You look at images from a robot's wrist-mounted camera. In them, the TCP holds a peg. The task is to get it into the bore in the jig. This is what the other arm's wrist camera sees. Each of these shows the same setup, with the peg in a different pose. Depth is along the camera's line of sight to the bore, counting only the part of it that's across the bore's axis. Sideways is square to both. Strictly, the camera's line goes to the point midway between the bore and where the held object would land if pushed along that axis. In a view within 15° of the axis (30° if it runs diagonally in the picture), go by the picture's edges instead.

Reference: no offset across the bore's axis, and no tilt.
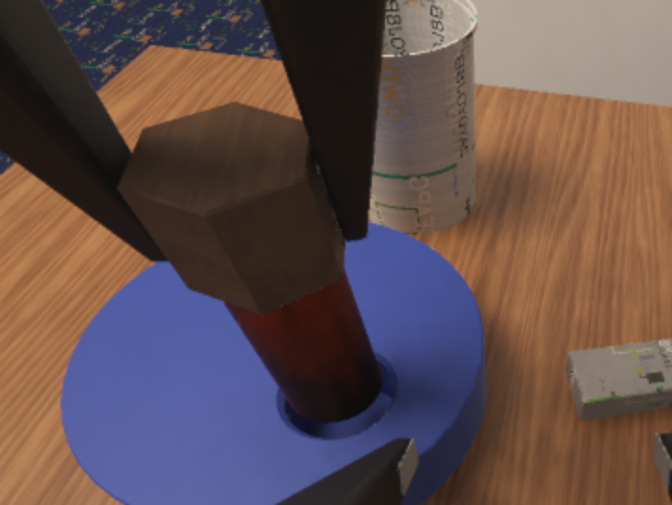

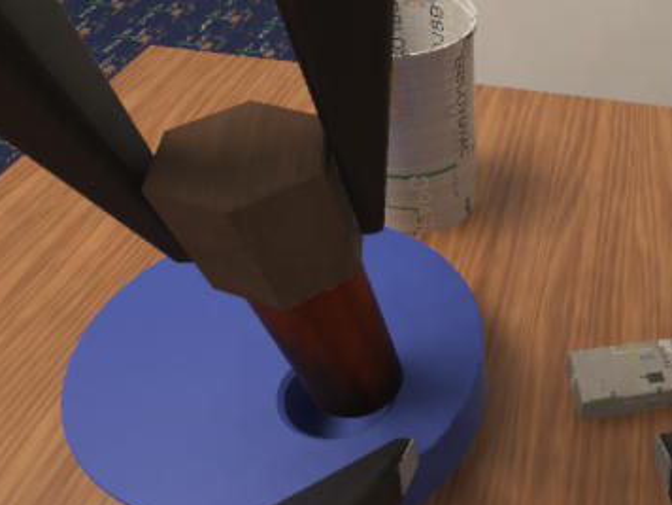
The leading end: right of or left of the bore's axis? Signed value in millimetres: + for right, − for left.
+6.5
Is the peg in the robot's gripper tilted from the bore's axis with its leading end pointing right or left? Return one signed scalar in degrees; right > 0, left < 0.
+2.9
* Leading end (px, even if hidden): [359, 383]
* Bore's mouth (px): [338, 390]

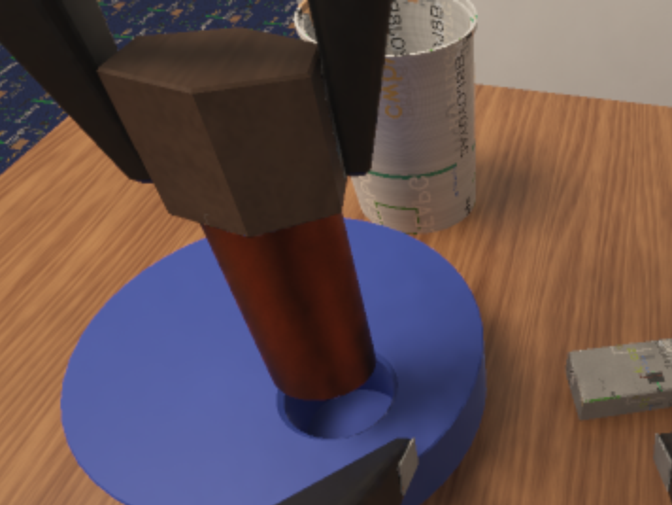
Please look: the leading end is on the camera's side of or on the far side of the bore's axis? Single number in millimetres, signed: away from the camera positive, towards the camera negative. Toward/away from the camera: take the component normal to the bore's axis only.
-3.5
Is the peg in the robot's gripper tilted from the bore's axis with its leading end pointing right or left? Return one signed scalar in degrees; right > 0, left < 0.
-5.7
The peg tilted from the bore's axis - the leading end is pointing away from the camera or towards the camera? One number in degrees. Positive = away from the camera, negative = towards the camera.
-6.9
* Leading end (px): [326, 369]
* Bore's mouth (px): [338, 390]

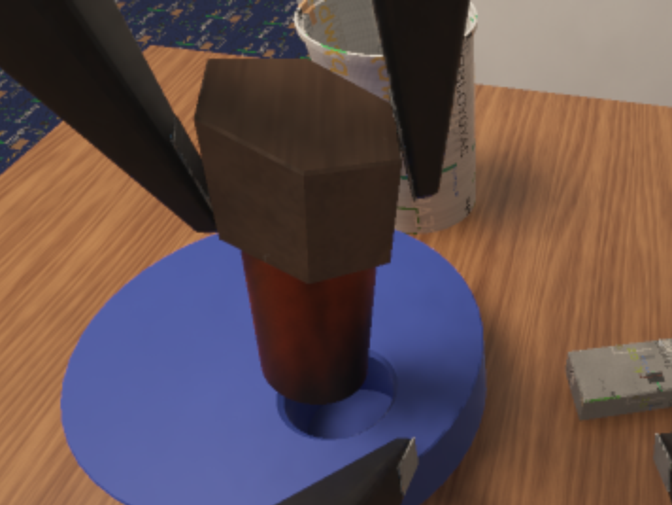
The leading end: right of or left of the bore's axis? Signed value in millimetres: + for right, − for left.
-2.7
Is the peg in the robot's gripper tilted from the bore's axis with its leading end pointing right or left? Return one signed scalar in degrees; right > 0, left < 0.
-15.2
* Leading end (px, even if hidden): [316, 368]
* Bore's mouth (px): [338, 390]

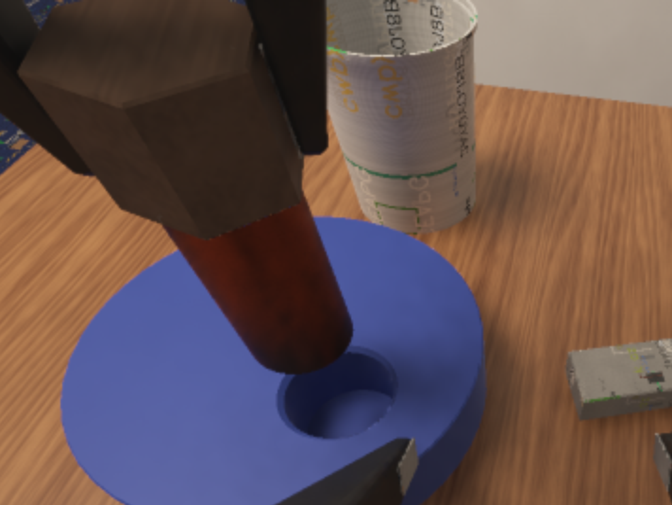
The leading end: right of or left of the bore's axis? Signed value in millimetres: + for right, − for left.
-1.9
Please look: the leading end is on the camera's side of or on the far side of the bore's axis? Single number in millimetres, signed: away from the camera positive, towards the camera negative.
+6.5
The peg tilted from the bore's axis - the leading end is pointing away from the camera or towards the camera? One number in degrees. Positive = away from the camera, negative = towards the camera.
+3.4
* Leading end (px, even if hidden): [303, 337]
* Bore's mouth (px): [338, 390]

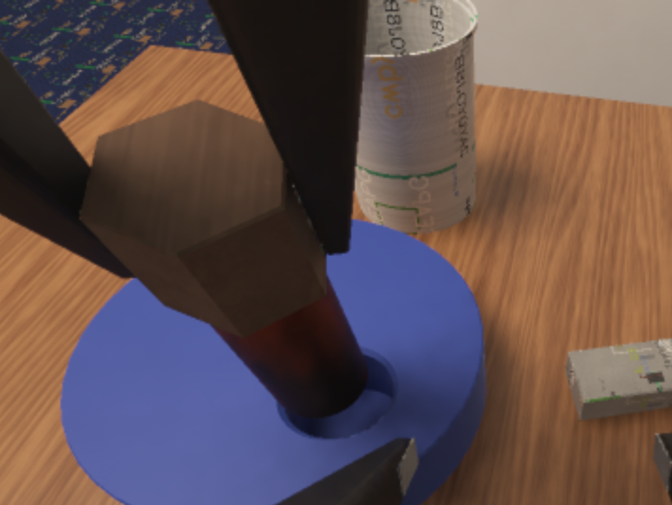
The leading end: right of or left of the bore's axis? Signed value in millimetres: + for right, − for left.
-2.6
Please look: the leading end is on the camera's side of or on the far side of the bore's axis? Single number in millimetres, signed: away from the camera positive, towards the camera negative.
+2.7
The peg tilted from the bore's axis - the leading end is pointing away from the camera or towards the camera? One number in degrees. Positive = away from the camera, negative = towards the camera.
+8.5
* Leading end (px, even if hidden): [322, 378]
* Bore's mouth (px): [338, 390]

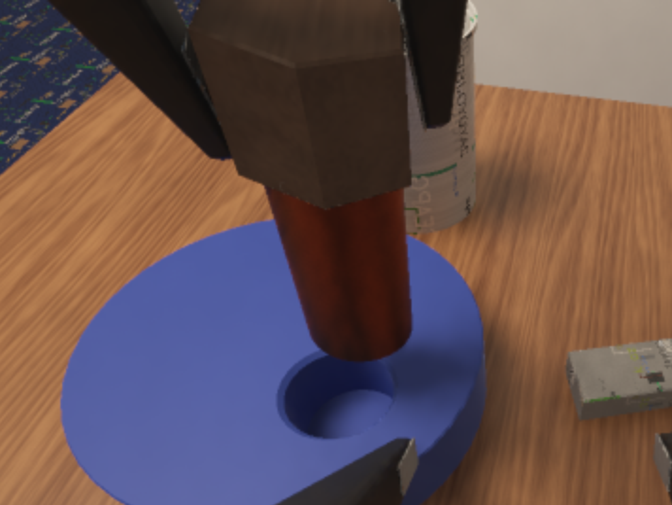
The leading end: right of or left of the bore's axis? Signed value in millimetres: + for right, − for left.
+13.1
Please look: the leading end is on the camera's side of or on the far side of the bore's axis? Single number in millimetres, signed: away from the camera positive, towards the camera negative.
+1.9
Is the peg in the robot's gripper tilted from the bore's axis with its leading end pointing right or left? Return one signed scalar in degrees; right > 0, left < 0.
-6.7
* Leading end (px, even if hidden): [362, 328]
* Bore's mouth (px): [338, 390]

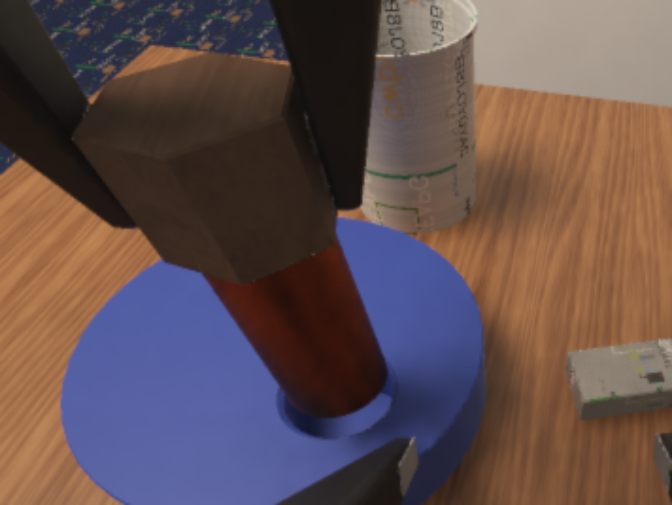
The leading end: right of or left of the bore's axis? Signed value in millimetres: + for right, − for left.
+1.4
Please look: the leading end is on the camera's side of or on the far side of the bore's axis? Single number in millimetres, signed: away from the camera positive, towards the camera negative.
-7.3
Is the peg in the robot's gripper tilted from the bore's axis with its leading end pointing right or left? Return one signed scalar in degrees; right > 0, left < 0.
+1.6
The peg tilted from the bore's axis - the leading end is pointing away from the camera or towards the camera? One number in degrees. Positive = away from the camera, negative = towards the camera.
-3.3
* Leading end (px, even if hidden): [339, 381]
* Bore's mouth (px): [338, 390]
